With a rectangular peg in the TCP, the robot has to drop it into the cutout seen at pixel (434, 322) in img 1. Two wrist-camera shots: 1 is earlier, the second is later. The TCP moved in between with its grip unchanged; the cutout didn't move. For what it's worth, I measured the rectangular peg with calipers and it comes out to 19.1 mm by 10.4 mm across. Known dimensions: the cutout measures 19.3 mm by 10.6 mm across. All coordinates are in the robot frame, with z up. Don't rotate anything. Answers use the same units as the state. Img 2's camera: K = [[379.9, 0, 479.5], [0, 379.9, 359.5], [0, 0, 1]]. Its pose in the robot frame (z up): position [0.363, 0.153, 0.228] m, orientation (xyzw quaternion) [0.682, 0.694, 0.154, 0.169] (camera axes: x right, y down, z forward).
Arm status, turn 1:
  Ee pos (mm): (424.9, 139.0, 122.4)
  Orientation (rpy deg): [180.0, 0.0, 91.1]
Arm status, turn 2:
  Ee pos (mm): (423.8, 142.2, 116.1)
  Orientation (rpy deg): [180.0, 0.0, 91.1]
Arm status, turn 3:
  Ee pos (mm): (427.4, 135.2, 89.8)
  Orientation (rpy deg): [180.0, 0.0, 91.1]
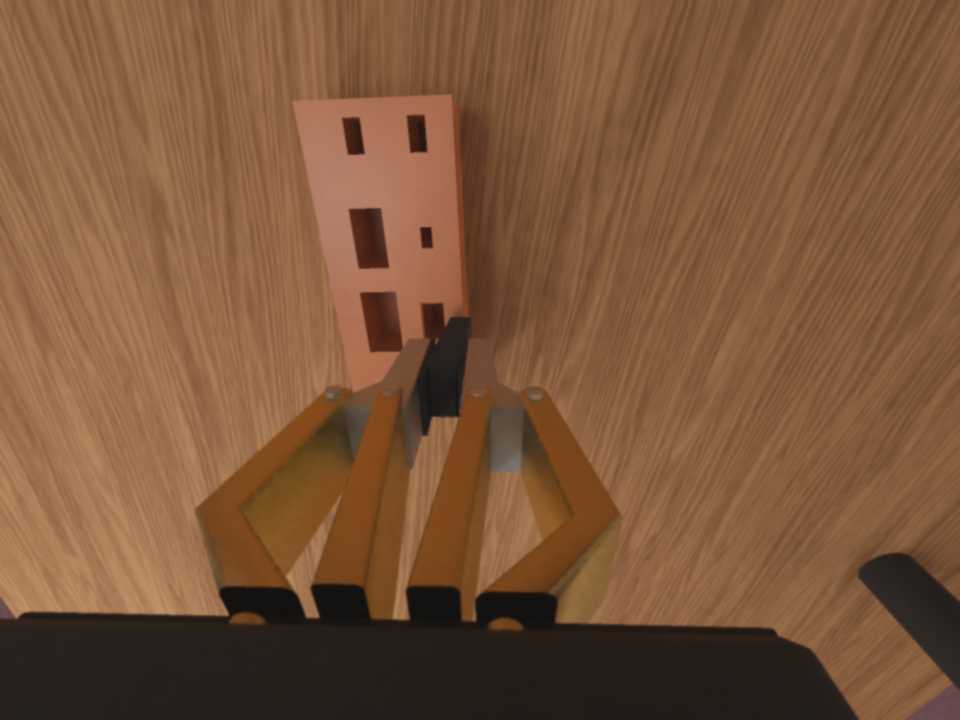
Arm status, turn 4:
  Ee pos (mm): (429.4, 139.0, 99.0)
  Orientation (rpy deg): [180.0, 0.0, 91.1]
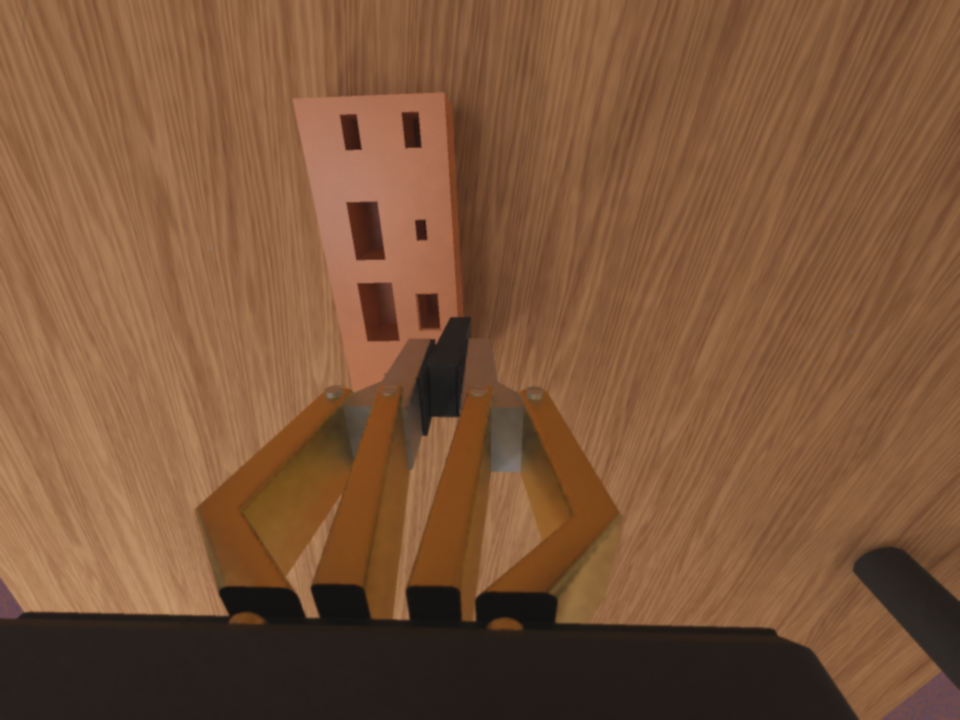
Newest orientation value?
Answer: [180.0, 0.0, 91.1]
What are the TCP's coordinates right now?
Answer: (429.4, 139.0, 99.0)
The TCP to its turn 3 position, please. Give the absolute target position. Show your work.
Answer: Now at (429.4, 139.0, 99.0)
Move by (-2.0, -3.8, -9.2)
x: 429.4 - 2.0 = 427.4
y: 139.0 - 3.8 = 135.2
z: 99.0 - 9.2 = 89.8
Answer: (427.4, 135.2, 89.8)
